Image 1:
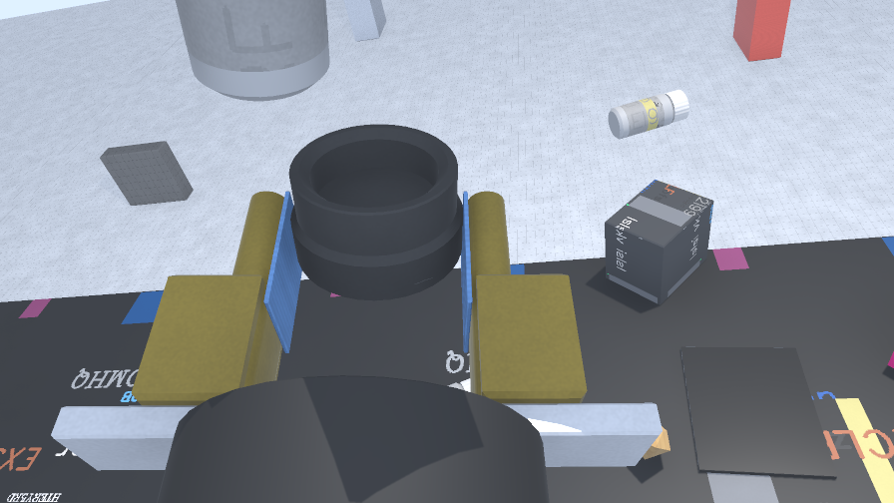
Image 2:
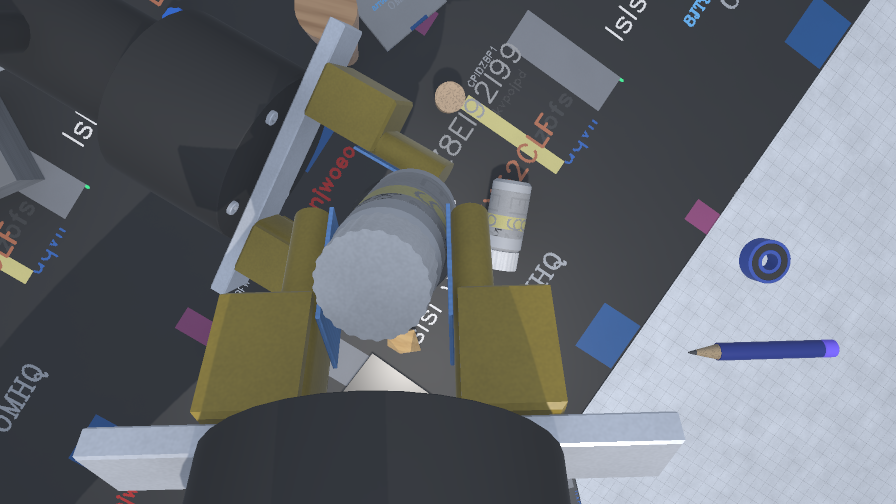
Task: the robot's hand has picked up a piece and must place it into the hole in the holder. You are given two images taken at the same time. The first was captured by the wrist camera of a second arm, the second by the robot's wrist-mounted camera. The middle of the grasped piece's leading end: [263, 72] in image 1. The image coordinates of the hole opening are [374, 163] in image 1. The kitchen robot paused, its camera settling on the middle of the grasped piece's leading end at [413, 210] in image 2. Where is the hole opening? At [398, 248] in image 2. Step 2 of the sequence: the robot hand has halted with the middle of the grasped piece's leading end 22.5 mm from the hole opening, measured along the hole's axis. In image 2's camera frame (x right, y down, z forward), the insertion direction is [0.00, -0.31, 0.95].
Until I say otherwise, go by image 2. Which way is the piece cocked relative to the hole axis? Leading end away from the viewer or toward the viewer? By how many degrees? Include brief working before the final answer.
If it were straight, the piece would be seen about 15° from end-on
It's seen about 17° from end-on
Its tail end leans 17 - 15 = 2° away from the viewer, so its leading end points toward the viewer
Final answer: 2 degrees toward
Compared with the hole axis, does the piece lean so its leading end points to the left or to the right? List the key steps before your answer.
Leading end at [413, 210]
50 mm back along its center line: [378, 273]
If it were straight, that would be at [401, 270]
The difference has a component of 21.5 px to the left
At about 4.85 px/mm, that's 21.5 / 4.85 = 4.4 mm
Its tail end leans asin(4.4 / 50) = 5° that way, so its leading end points to the right
Final answer: Right
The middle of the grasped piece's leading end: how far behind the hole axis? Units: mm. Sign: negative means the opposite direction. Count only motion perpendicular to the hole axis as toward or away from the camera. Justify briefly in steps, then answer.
Image 2: leading end at [413, 210], hole at [398, 248]
Image 1: leading end at [263, 72], hole at [374, 163]
Let g be the gap along the axis, d the offset away from image 2's camera, and s the offset to the right in image 2
s ≈ 1.8 mm
In image 2 it looks -11.5 mm out along the axis: 0.31 g + 0.95 d - 0.01 s = -11.5
In image 1 it looks 18.5 mm out along the axis: 0.85 g + 0.08 d + 0.52 s = 18.5
Solving: g = 22.5 mm, d = -19.4 mm
Final answer: -19.4
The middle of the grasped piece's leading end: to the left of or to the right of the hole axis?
Right
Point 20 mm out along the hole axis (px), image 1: [367, 77]
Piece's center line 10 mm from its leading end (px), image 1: [256, 20]
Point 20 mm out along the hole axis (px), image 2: [394, 269]
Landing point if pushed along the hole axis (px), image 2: [416, 193]
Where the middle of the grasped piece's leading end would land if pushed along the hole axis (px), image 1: [282, 172]
